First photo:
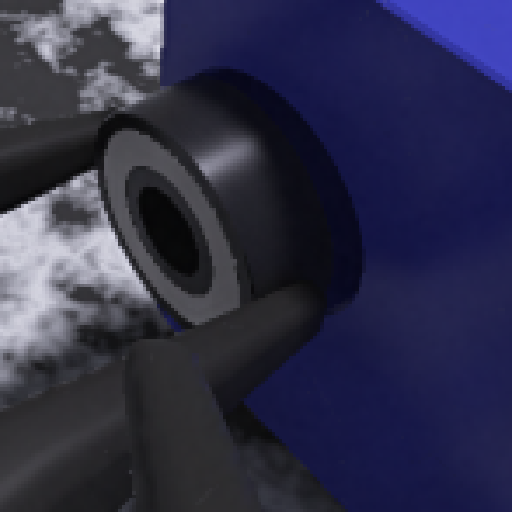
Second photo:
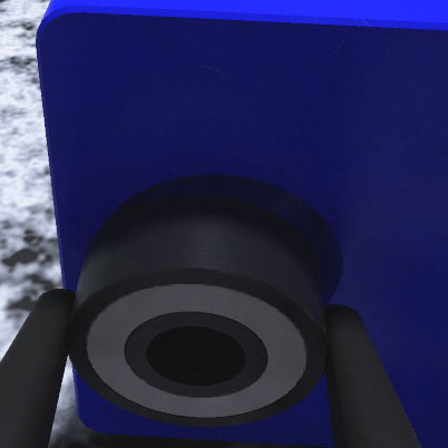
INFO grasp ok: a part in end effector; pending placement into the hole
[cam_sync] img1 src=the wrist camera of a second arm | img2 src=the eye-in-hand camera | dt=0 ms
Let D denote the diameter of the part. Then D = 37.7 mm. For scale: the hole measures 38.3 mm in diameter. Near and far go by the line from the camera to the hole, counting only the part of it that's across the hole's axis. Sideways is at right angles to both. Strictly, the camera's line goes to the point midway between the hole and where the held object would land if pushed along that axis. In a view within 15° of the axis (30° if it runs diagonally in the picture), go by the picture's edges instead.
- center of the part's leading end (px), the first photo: [243, 191]
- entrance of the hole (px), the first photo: [263, 191]
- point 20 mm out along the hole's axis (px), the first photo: [155, 247]
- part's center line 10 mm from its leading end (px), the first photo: [189, 219]
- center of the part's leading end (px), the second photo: [201, 281]
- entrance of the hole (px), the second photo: [216, 268]
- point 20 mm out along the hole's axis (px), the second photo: [213, 379]
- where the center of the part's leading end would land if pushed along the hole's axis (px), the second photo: [201, 272]
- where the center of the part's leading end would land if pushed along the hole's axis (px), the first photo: [252, 187]

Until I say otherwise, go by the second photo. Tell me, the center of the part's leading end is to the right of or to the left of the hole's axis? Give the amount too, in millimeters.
left, 2 mm

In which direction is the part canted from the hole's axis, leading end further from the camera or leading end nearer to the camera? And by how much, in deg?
nearer, 1 deg

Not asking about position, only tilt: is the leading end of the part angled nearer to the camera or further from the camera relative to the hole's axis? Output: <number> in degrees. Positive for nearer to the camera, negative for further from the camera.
1

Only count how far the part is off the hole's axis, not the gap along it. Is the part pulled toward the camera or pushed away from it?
pushed

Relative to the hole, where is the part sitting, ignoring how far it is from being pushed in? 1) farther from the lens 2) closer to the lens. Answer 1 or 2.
1

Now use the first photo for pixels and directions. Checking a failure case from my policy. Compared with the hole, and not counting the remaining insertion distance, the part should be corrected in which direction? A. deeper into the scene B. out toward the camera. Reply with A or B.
B

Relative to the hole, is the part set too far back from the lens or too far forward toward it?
Too far back from the lens, 2 mm.
